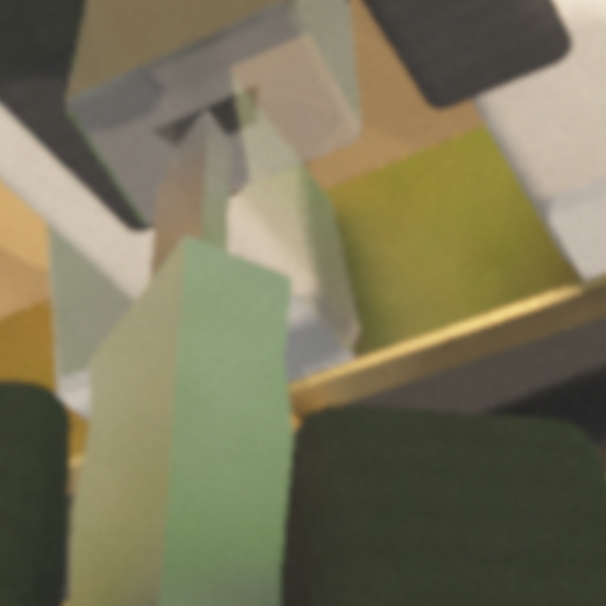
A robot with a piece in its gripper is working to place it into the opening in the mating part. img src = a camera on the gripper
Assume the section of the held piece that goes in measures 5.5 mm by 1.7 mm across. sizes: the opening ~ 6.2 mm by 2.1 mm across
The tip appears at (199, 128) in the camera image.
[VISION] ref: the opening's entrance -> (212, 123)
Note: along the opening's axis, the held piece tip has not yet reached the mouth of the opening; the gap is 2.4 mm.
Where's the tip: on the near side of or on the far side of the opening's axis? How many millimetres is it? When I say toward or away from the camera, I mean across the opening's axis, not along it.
Near side, 1.2 mm
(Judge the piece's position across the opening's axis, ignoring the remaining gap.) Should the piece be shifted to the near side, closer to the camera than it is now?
No
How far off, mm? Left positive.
0.6 mm
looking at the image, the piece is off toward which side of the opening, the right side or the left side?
the left side
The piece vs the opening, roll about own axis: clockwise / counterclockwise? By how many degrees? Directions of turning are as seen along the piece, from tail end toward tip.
Counterclockwise, 34°
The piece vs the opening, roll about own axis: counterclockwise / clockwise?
Counterclockwise
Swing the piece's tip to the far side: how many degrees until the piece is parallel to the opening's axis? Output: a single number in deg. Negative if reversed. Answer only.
9
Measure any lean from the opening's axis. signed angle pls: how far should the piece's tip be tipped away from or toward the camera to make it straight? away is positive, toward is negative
+9°
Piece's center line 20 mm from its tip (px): (178, 459)
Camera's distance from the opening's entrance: 7.5 cm
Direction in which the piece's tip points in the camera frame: [0.10, -0.73, 0.68]
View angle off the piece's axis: 42°
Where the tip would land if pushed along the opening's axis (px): (201, 103)
